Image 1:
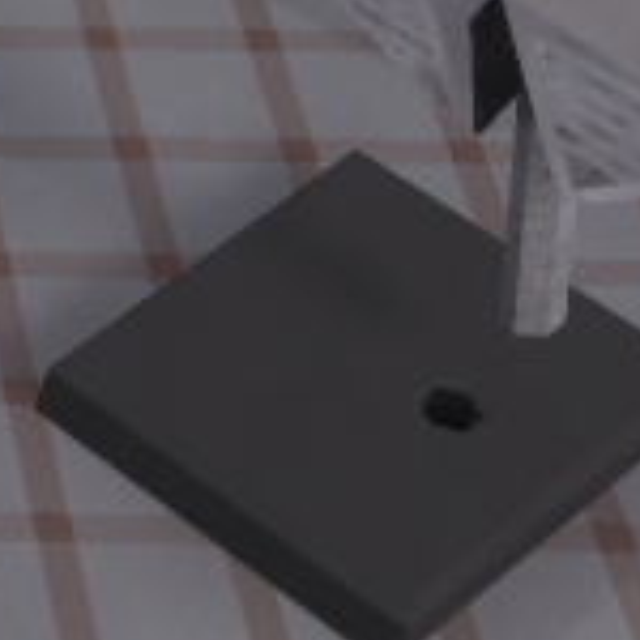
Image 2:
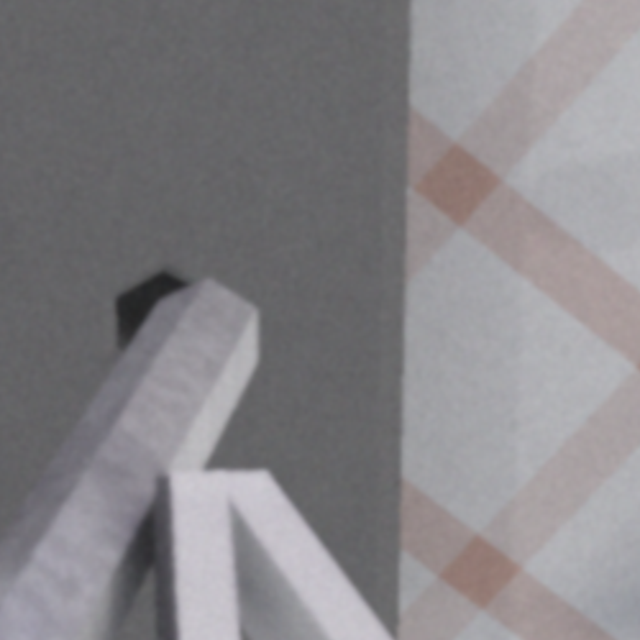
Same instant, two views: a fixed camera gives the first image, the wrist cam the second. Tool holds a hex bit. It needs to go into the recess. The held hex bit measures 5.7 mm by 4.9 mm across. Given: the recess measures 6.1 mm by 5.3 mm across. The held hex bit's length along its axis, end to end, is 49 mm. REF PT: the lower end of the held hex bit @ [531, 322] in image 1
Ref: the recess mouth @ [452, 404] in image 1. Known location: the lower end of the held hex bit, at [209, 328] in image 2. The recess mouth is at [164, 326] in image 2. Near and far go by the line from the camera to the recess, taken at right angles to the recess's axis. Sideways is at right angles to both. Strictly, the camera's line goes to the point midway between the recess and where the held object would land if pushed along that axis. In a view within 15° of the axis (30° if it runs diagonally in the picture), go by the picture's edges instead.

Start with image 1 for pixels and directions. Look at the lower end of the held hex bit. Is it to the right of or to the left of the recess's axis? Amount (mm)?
Right, 3.1 mm
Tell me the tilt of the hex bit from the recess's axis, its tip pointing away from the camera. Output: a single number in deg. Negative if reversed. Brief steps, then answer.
If it were straight, the hex bit would be seen about 48° from end-on
It's seen about 54° from end-on
Its rear end leans 54 - 48 = 6° further from the camera, so its tip points nearer to the camera
So: -6
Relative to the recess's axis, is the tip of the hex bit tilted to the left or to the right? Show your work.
Tip at [531, 322]
10 mm back along its center line: [539, 236]
If it were straight, that would be at [567, 249]
The difference has a component of 31.1 px to the left
At about 11.79 px/mm, that's 31.1 / 11.79 = 2.6 mm
Its rear end leans asin(2.6 / 10) = 15° that way, so its tip points to the right
So: Right
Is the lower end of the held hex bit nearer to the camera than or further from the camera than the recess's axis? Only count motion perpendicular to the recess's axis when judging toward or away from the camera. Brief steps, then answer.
Image 1: tip at [531, 322], recess at [452, 404]
Image 2: tip at [209, 328], recess at [164, 326]
Let g be the gap along the axis, d the offset away from image 1's camera, and s the offset to the right in image 1
s ≈ 3.1 mm
In image 1 it looks 9.9 mm out along the axis: 0.72 g + 0.7 d = 9.9
In image 2 it looks 0.3 mm out along the axis: 0.38 g - 0.9 d - 0.22 s = 0.3
Solving: g = 10.5 mm, d = 3.3 mm
So: Further
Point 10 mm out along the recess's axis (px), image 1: [485, 335]
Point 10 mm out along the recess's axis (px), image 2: [171, 401]
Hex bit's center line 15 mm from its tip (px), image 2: [132, 459]
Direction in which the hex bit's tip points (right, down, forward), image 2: [0.26, -0.29, 0.92]
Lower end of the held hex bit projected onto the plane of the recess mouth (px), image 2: [198, 254]
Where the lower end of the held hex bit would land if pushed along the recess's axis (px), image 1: [495, 396]
